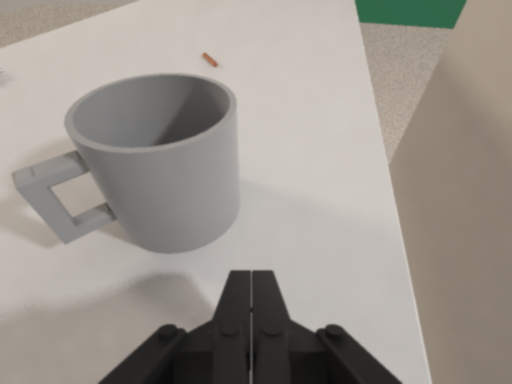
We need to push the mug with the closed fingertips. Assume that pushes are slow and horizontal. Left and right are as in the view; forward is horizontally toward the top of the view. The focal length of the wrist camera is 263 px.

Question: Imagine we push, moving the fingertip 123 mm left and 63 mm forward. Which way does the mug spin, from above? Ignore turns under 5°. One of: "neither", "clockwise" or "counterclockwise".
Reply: clockwise
